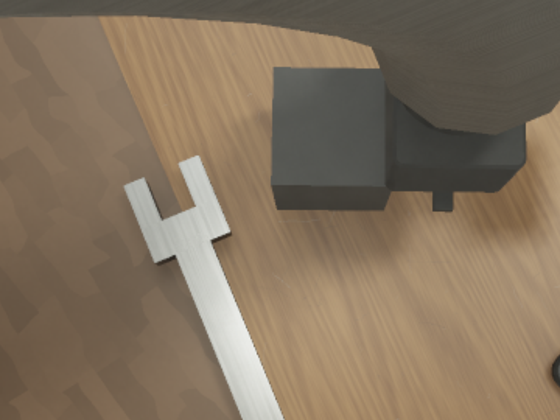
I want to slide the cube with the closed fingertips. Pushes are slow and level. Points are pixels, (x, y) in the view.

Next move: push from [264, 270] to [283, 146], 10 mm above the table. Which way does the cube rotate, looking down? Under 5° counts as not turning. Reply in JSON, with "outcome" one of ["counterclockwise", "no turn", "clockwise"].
{"outcome": "clockwise"}
